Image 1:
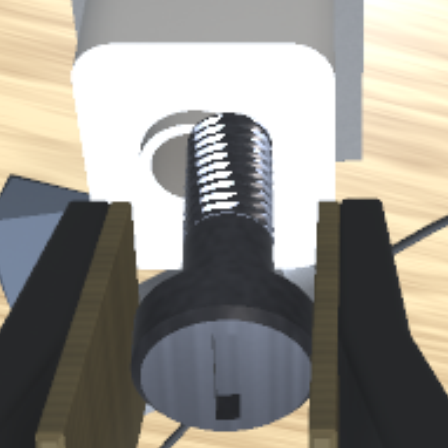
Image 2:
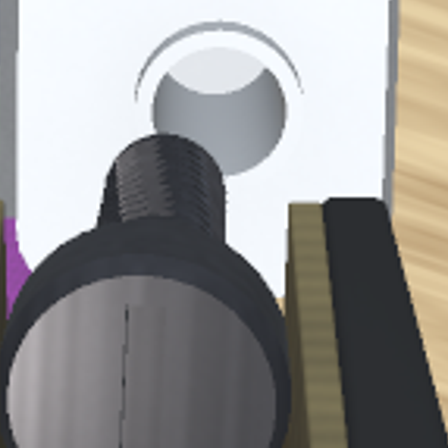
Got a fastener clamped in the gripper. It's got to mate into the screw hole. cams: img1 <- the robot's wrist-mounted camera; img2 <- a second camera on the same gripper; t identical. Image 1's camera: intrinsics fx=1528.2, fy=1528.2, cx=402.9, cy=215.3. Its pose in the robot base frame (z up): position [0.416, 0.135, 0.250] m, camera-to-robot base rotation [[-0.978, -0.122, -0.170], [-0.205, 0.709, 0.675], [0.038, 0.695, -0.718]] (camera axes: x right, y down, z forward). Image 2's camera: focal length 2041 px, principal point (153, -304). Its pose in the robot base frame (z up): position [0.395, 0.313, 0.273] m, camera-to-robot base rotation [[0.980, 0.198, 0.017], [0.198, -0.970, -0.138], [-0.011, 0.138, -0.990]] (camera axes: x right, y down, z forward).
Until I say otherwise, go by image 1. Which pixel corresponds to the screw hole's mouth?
(197, 167)
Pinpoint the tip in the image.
(229, 143)
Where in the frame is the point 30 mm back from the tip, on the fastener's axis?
(227, 337)
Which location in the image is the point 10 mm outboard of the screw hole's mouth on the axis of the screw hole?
(191, 226)
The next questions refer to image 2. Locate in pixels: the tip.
(165, 189)
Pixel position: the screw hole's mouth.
(219, 112)
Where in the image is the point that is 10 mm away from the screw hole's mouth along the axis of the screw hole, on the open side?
(221, 157)
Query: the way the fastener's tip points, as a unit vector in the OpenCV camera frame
[0.05, -0.14, 0.99]
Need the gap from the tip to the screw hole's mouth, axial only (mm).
2.2 mm
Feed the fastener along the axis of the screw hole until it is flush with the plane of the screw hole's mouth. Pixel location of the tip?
(165, 179)
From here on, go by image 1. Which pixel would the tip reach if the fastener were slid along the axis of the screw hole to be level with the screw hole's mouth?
(230, 130)
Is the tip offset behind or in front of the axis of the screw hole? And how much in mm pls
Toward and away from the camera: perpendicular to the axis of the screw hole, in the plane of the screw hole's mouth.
in front, 6.2 mm
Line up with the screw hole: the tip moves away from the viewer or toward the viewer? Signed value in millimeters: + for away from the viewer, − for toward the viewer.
+6.2
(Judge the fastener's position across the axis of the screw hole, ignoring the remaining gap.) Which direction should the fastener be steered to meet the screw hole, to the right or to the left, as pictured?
It should be steered to the left.
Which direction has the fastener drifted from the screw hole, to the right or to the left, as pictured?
It has drifted to the right.
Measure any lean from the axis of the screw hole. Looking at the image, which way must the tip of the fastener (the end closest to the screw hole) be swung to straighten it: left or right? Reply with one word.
right
